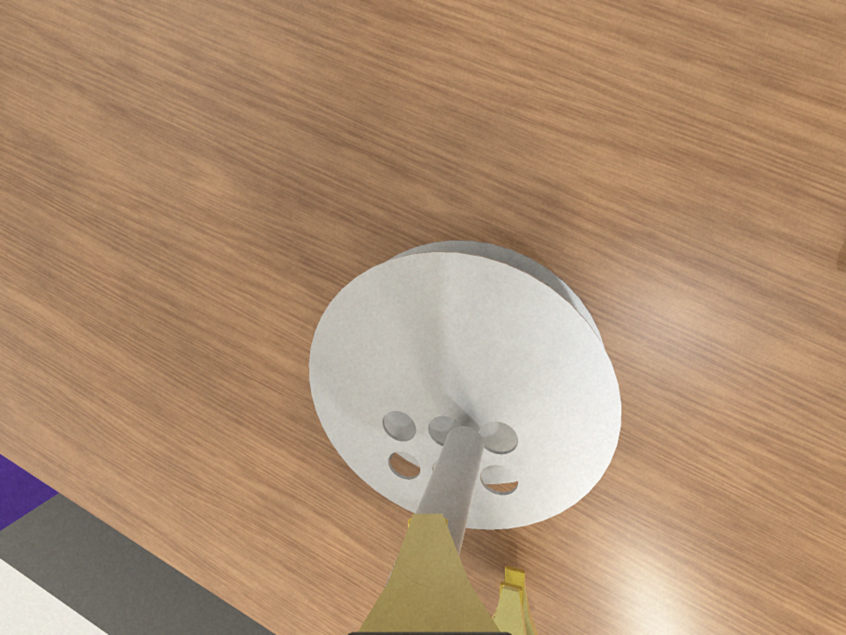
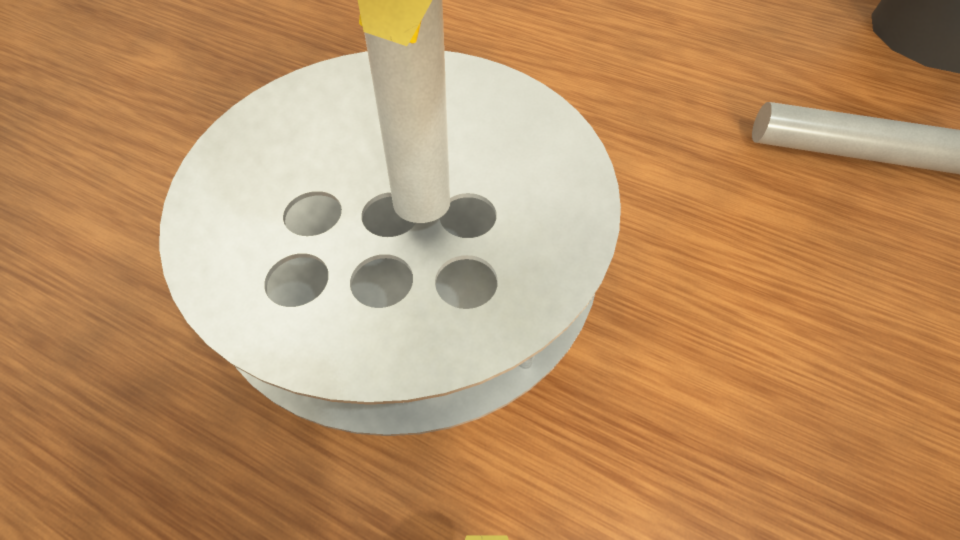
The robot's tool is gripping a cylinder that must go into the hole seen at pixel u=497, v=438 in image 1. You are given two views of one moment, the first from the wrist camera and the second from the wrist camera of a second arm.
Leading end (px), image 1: [465, 443]
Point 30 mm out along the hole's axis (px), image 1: [489, 486]
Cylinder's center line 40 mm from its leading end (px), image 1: [444, 506]
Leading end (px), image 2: [421, 202]
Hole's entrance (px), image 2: [467, 214]
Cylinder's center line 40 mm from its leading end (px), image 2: [409, 84]
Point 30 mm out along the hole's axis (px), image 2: [467, 144]
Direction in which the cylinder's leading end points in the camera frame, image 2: [-0.02, 0.61, 0.79]
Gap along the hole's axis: 6.1 mm
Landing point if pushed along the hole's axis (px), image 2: [423, 214]
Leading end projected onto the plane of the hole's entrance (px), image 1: [467, 434]
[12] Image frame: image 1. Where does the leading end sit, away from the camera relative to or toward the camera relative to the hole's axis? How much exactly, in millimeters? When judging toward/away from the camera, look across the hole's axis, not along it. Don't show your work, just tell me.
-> Away, 3.1 mm
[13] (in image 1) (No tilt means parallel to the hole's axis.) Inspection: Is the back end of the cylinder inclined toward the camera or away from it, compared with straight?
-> The back end is inclined 5° toward the camera.
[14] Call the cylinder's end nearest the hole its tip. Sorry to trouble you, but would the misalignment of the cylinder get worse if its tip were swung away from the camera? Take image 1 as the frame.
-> Yes
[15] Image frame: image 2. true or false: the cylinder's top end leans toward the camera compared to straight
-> false
